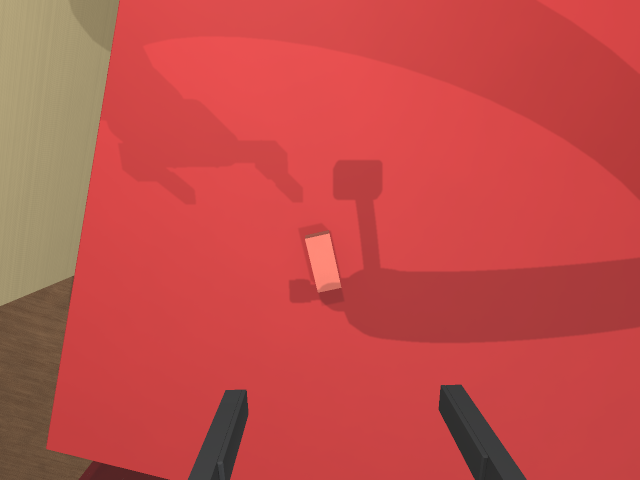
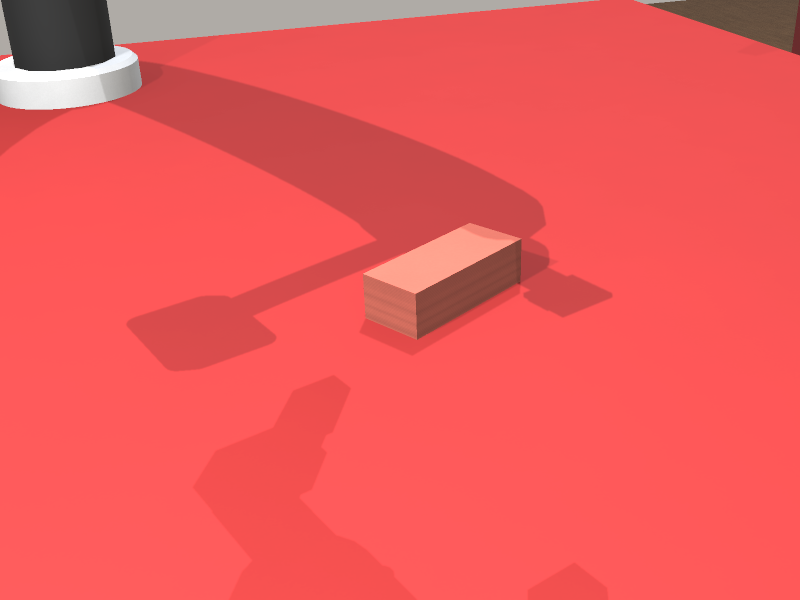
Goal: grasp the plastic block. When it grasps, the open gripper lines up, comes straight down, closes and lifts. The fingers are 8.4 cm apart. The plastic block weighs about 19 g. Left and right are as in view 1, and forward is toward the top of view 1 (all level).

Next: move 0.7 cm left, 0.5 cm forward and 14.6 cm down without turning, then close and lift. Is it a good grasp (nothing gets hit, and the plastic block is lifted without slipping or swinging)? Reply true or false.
false

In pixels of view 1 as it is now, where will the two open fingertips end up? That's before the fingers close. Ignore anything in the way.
(276, 275) and (366, 273)
